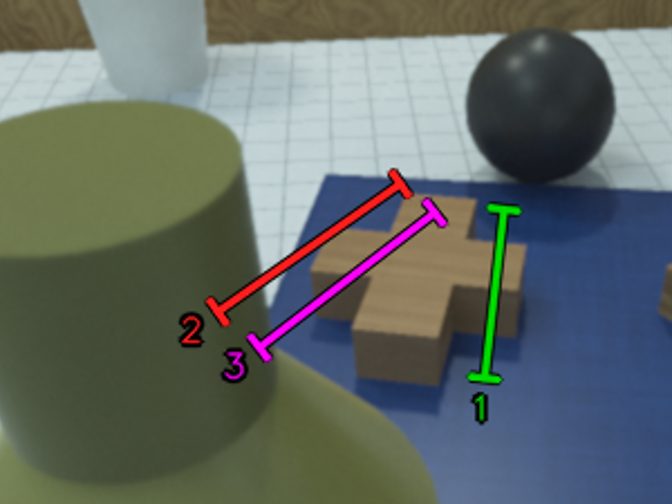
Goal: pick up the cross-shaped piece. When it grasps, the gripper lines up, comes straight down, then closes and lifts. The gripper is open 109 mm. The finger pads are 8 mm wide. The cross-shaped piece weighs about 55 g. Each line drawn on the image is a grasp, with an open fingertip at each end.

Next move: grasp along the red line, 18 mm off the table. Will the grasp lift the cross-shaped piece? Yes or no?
No
